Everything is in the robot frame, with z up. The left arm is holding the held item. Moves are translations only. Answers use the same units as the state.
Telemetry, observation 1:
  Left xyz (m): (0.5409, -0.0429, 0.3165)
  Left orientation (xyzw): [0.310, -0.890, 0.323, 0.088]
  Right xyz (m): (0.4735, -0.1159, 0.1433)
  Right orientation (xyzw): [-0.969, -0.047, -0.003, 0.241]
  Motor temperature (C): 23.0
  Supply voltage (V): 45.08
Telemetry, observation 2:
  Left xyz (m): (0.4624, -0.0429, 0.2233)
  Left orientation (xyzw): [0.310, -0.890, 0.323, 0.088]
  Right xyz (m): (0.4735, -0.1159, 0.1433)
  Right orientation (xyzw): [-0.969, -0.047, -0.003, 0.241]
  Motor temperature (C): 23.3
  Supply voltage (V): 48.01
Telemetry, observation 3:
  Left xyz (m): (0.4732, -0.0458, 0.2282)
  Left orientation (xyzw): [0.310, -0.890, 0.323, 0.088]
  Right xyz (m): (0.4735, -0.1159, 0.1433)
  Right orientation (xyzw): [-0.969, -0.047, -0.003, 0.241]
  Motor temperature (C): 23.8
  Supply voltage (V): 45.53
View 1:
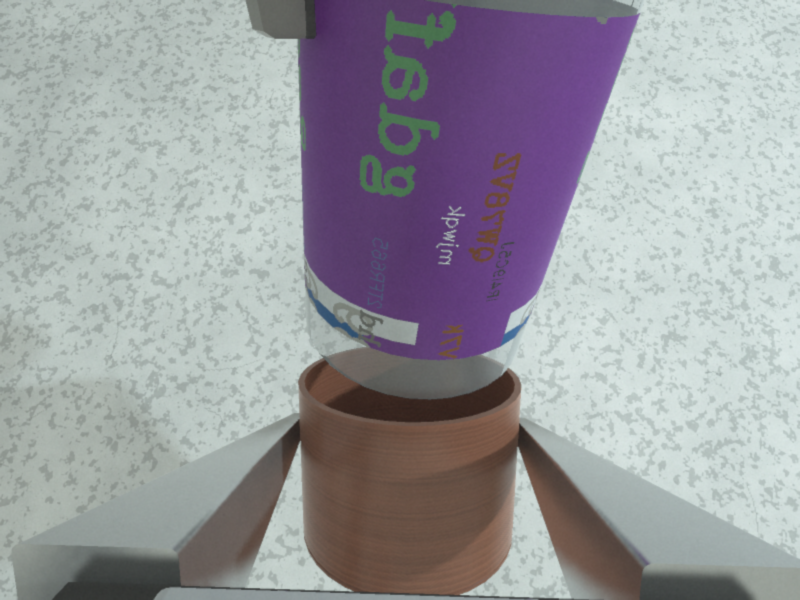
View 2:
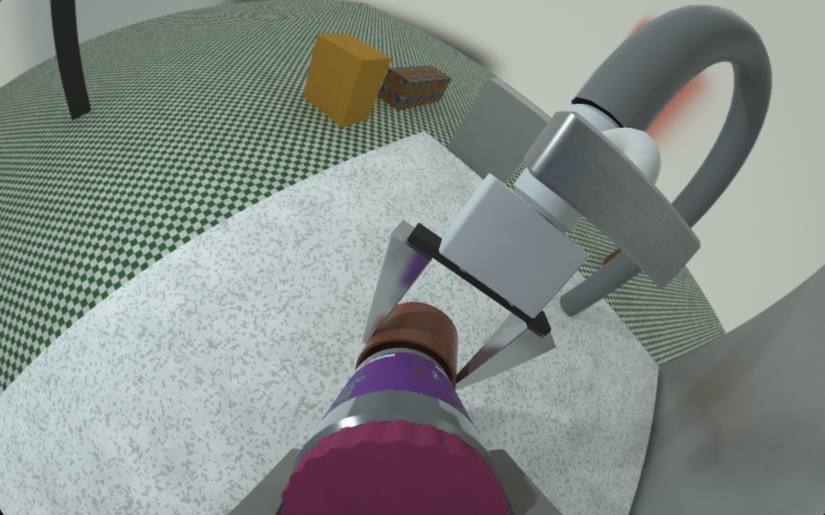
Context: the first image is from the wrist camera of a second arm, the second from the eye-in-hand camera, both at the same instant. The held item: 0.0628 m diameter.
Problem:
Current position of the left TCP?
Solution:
(0.4732, -0.0458, 0.2282)
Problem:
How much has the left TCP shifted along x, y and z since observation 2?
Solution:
(0.0108, -0.0029, 0.0049)
